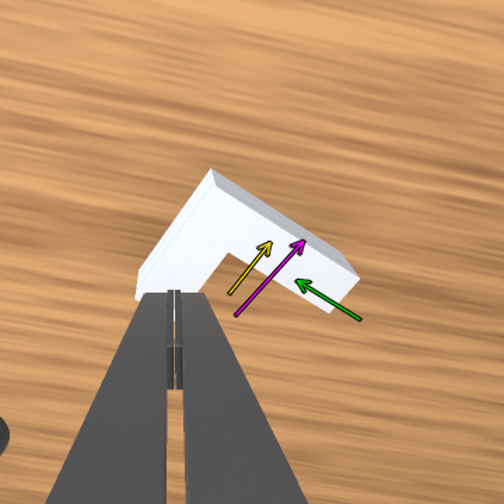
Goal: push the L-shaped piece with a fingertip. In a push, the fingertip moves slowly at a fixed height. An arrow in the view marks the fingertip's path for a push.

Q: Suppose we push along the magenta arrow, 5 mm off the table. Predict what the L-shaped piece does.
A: It slides, and turns counterclockwise by about 30° (seen from above).
